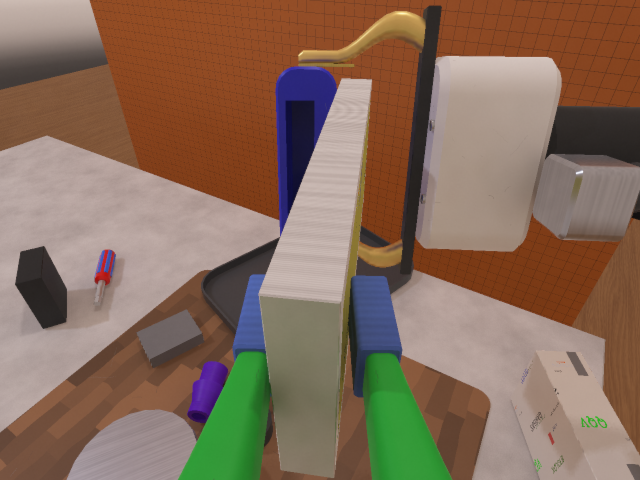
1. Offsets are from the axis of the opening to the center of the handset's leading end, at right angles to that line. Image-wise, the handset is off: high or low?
High
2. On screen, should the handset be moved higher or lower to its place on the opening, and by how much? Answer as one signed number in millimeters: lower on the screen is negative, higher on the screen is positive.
-9.2 mm
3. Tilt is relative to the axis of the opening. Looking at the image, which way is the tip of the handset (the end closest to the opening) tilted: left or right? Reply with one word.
right
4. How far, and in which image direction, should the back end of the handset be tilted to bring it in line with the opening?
8° to the right
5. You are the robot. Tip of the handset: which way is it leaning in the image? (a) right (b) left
a
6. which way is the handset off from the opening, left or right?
right
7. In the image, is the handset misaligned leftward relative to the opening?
No
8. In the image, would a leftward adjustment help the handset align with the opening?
Yes
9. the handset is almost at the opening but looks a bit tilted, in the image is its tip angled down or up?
its tip is angled up.
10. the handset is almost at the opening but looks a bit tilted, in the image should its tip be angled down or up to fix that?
its tip should be angled down.
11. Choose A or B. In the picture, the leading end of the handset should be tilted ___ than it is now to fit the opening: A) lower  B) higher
A
